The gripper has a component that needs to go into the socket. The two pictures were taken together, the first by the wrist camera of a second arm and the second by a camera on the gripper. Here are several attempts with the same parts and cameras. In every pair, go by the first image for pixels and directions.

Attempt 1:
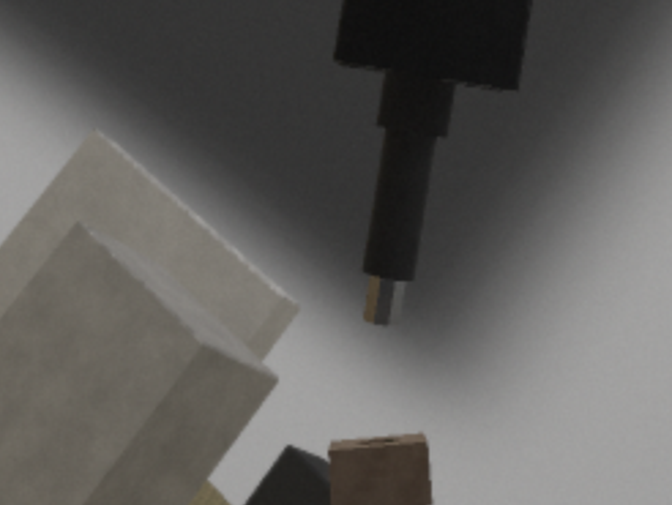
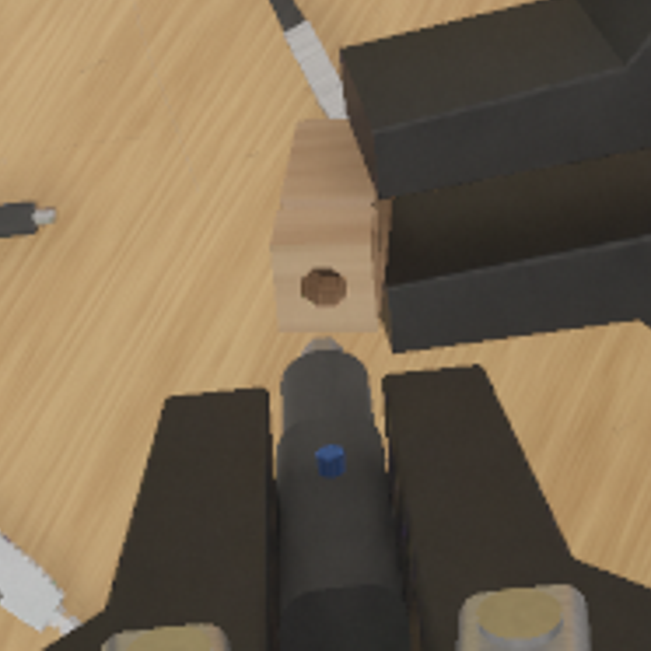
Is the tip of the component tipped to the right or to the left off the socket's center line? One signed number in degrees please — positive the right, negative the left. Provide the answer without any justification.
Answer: -14
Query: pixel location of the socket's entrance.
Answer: (377, 441)

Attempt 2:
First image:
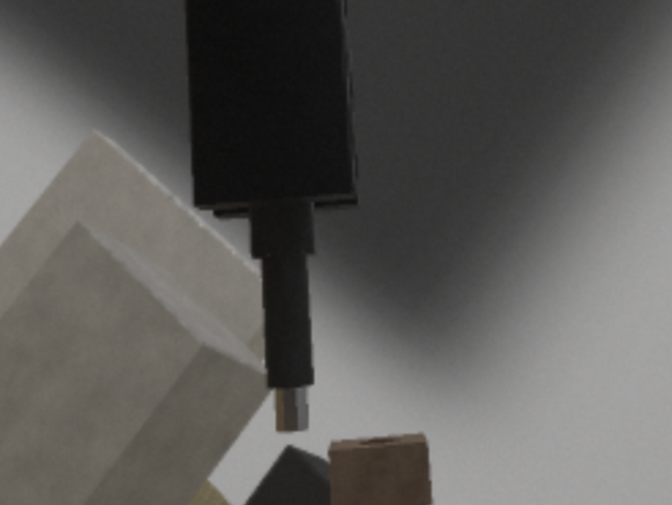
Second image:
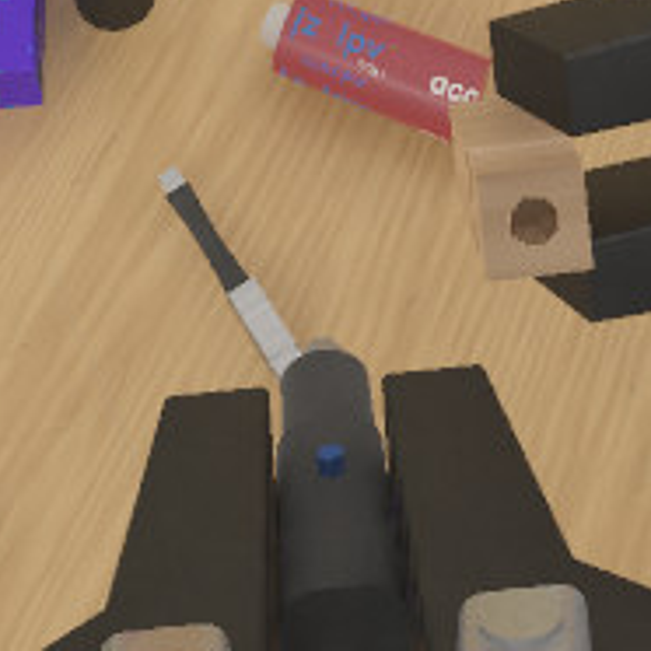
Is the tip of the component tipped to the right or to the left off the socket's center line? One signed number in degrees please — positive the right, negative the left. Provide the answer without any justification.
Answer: 0
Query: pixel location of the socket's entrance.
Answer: (377, 441)

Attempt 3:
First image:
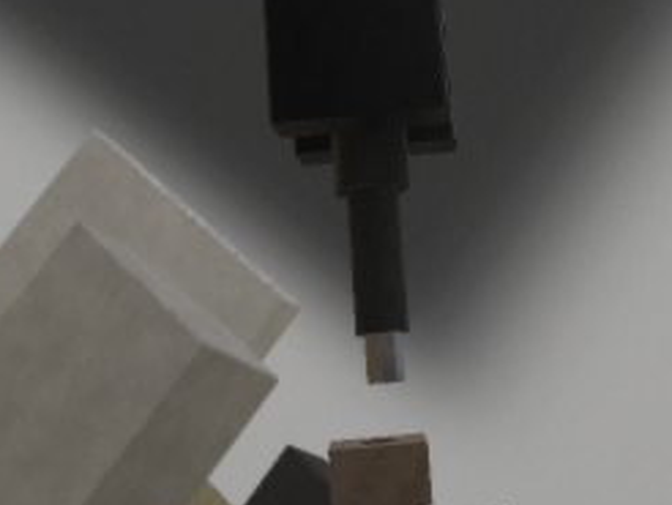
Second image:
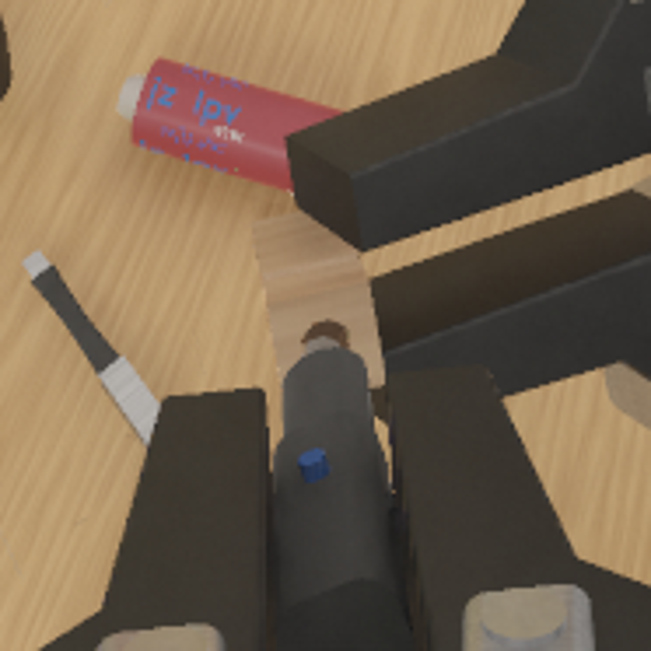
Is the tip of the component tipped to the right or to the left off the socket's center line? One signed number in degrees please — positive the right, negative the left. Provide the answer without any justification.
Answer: 0
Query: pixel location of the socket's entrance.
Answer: (377, 441)

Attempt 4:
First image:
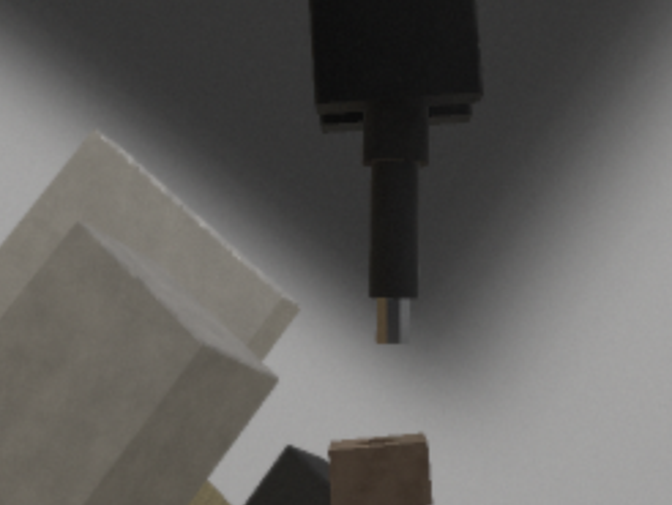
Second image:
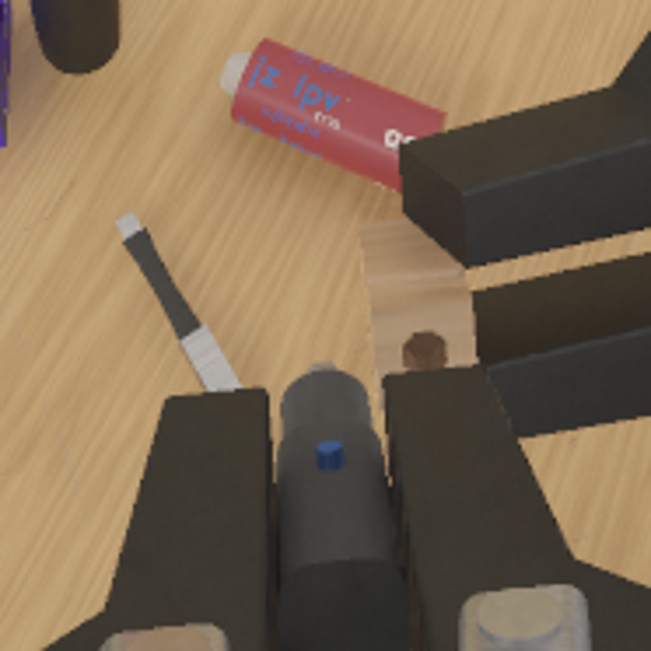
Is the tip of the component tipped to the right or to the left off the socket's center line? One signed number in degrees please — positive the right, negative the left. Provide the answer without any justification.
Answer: -5
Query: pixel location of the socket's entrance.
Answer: (377, 441)

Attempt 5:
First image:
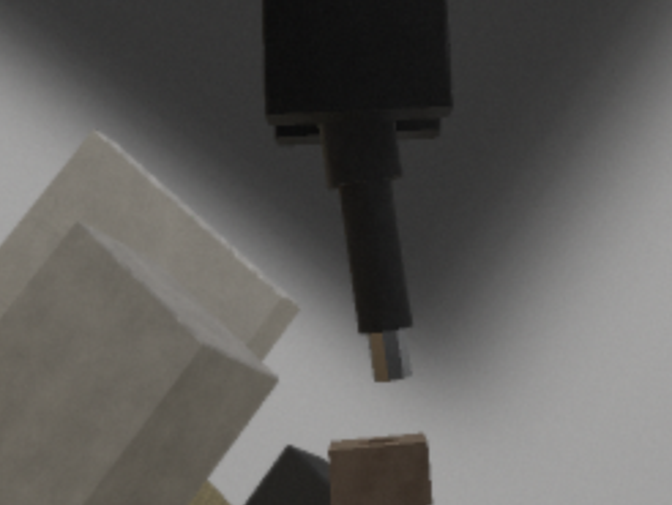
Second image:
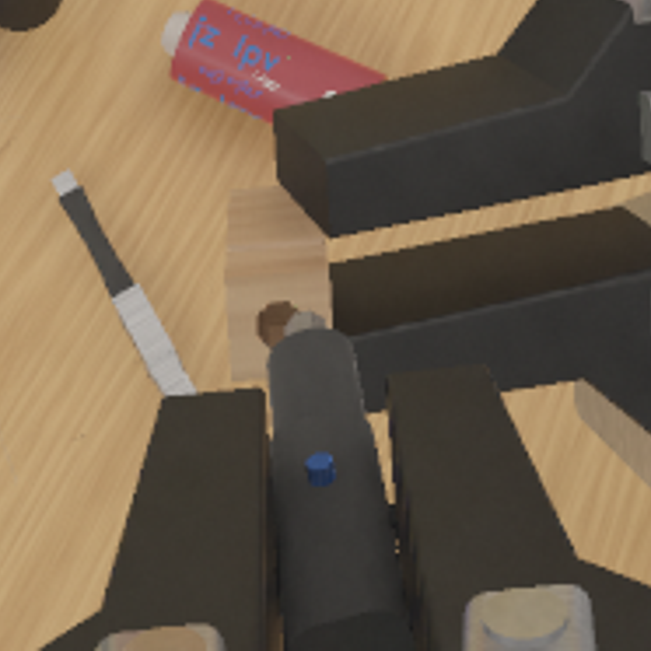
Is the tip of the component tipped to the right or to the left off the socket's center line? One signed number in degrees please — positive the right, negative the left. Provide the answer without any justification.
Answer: 4
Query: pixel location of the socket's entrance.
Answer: (377, 441)

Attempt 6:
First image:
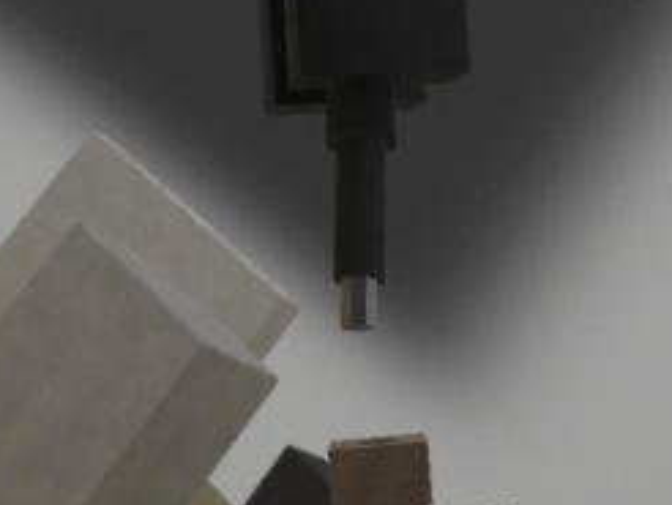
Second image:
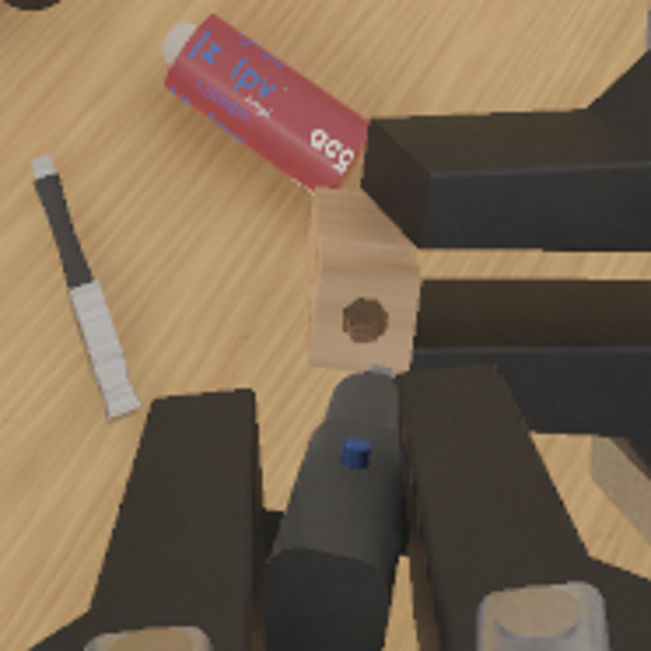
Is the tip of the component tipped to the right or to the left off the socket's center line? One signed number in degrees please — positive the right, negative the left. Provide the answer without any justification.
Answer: -5
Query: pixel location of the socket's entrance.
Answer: (377, 441)
